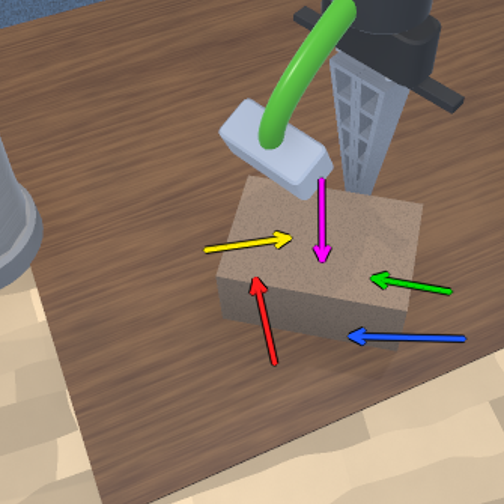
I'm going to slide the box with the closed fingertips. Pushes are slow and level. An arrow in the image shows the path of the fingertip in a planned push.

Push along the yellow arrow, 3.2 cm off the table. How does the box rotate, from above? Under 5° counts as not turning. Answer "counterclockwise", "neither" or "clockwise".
clockwise
